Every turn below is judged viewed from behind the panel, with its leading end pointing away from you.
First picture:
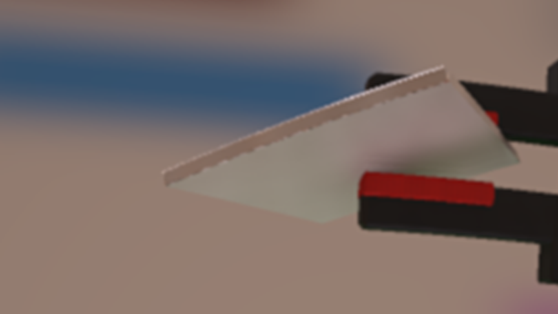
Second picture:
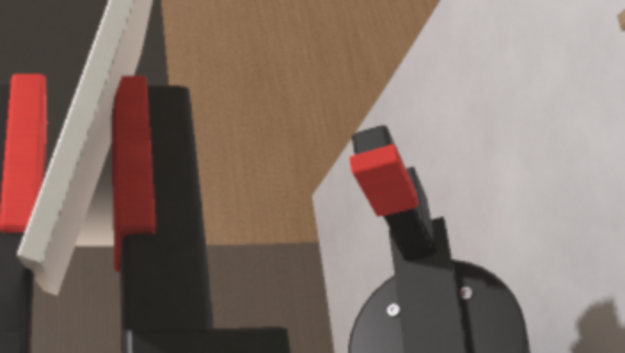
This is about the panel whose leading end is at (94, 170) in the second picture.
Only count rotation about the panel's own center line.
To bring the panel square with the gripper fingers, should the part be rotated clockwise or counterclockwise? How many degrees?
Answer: Counterclockwise, 18°
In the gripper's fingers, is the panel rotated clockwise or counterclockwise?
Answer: Clockwise
